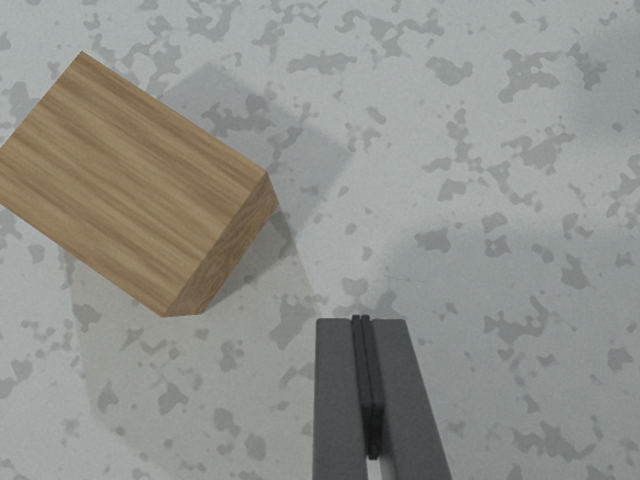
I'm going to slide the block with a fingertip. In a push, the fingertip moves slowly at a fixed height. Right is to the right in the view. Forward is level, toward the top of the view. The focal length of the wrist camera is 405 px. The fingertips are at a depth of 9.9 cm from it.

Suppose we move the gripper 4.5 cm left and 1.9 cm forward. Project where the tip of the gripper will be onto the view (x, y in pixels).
[178, 261]

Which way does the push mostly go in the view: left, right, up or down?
left

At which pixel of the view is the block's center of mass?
[147, 194]

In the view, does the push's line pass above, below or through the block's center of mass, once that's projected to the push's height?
Below it

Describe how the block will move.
It slides, and turns clockwise by about 15° (seen from above).
